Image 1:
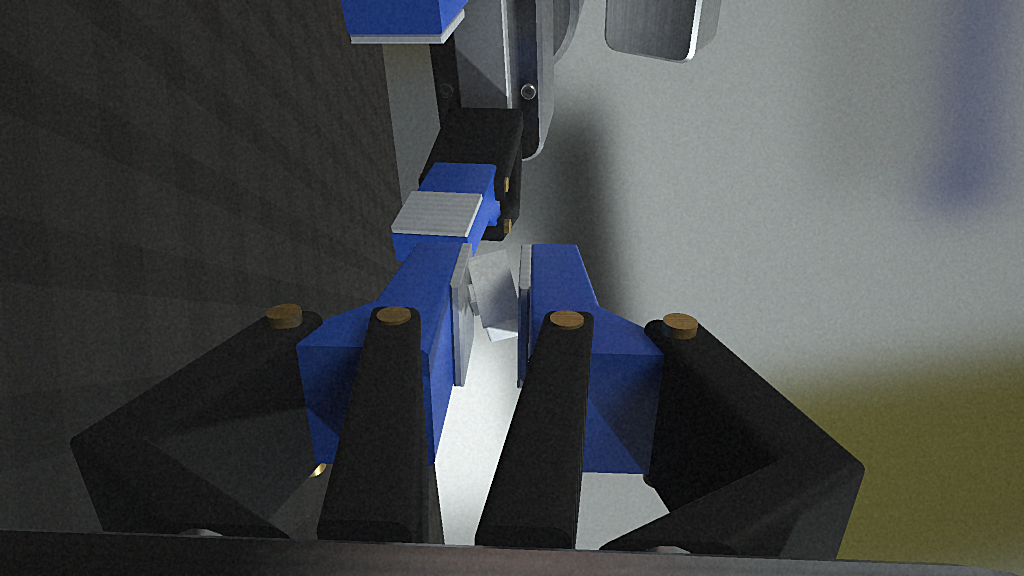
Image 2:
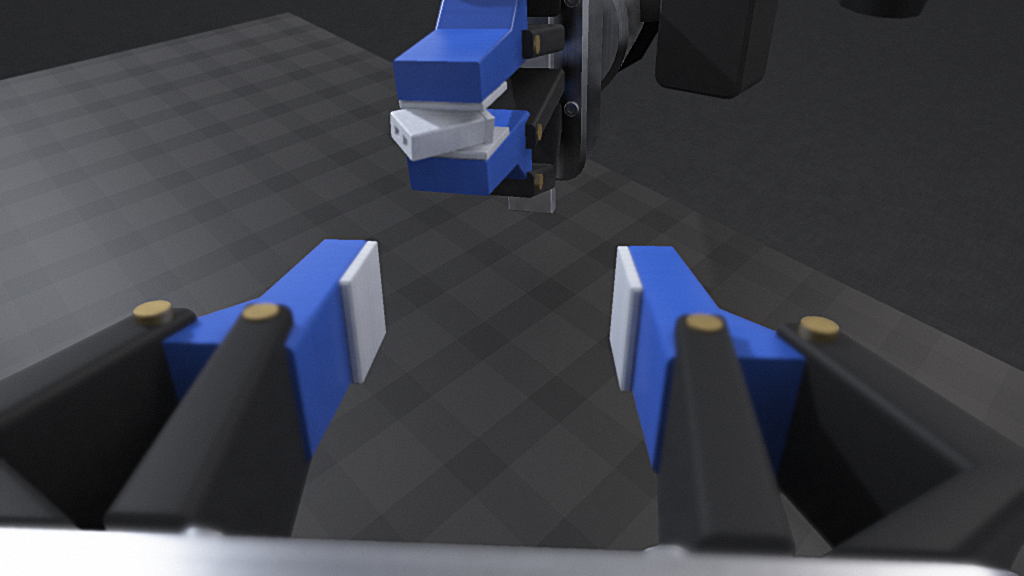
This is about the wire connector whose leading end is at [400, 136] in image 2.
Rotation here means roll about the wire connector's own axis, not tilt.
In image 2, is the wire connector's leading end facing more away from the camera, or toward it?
toward
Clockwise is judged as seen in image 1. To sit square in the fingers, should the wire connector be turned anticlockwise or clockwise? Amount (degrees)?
16° clockwise
